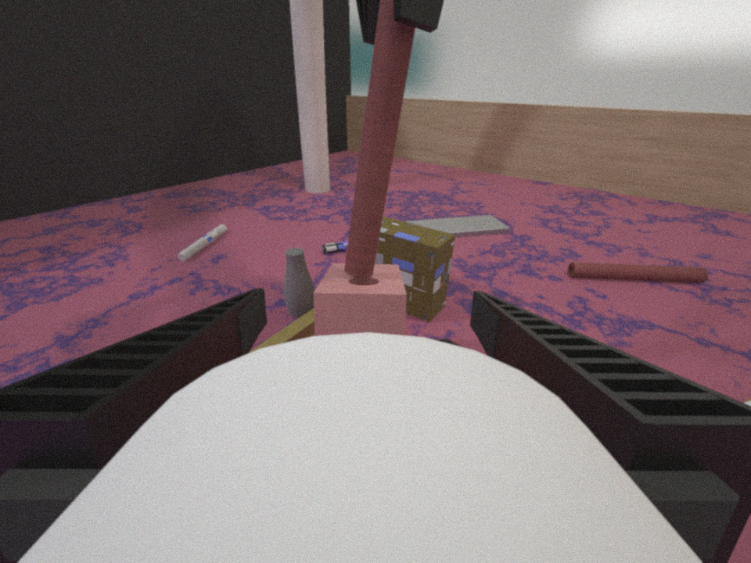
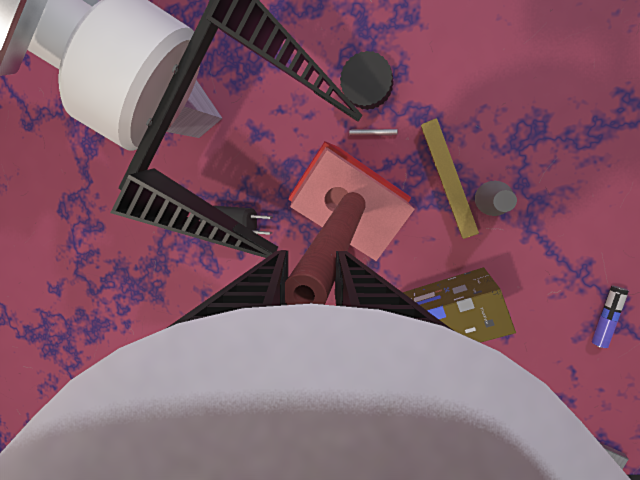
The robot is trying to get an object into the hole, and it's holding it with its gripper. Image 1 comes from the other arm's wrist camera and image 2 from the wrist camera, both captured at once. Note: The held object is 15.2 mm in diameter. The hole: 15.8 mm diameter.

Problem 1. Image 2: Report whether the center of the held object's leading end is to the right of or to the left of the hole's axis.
right
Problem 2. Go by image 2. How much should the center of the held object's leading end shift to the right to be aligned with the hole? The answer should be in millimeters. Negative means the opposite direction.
-9
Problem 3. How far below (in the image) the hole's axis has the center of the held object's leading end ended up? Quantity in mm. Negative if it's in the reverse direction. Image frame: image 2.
2
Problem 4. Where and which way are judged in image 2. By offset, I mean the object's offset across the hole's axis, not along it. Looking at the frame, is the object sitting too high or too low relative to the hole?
Too low
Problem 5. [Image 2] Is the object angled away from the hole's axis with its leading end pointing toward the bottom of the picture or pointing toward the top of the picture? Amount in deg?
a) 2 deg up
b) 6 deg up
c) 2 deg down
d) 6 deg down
a
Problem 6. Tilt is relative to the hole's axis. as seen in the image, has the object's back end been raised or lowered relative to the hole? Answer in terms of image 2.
it's been lowered.
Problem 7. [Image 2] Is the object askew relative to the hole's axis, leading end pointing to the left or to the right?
right
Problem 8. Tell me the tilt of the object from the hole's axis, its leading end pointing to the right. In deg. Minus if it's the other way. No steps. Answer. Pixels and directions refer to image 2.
13
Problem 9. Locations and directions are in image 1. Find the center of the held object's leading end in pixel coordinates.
(358, 271)
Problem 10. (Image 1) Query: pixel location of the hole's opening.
(364, 281)
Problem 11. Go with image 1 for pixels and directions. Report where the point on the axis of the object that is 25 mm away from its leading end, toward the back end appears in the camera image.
(365, 225)
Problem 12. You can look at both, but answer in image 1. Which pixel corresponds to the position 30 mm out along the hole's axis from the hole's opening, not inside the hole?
(364, 220)
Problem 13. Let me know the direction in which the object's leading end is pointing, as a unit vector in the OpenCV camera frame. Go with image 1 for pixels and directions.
[-0.16, 0.90, 0.40]
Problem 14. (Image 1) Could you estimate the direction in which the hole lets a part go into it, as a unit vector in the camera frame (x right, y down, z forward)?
[-0.02, 0.97, 0.25]
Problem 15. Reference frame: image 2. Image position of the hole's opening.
(337, 199)
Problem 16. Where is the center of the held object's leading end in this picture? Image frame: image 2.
(353, 204)
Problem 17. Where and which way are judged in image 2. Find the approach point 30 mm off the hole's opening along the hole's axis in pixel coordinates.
(340, 211)
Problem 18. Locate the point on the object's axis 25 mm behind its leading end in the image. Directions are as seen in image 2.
(347, 215)
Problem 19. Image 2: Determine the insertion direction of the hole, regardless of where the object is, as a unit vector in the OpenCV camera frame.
[-0.01, -0.30, 0.95]
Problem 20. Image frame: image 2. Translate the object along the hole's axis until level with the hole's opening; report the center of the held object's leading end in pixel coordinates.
(352, 203)
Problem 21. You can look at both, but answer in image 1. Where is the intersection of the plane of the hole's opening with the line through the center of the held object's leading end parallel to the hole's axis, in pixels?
(358, 276)
